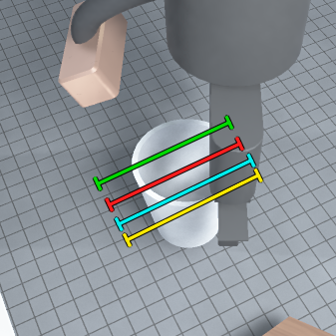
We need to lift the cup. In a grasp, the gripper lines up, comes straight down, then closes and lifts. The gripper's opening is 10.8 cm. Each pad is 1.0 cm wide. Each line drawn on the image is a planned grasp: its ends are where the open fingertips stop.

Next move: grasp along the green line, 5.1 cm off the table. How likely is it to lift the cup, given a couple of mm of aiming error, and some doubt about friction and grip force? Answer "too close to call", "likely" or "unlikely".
unlikely
